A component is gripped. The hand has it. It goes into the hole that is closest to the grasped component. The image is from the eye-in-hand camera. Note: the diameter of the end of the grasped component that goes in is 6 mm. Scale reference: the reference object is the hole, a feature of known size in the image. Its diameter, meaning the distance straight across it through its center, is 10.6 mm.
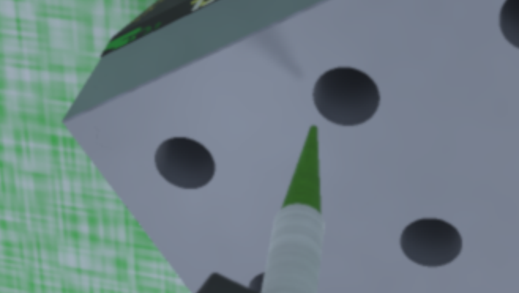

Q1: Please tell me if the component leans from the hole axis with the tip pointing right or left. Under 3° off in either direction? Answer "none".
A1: left

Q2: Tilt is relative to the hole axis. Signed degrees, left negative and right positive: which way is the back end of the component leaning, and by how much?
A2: +4°

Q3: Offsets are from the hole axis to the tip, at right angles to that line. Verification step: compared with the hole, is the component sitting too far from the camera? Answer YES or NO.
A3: YES

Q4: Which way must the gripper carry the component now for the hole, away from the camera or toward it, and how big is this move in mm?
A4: Toward the camera, 2 mm.

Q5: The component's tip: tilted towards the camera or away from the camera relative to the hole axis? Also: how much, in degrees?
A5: 2° towards
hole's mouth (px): (346, 97)
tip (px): (313, 128)
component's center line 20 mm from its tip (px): (301, 212)
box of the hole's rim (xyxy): [312, 66, 379, 126]
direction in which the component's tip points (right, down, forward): [0.12, -0.69, 0.72]
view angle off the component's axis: 36°
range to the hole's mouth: 17.1 cm
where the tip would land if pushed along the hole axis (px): (321, 100)
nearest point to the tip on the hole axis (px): (338, 124)
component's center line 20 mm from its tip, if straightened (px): (291, 205)
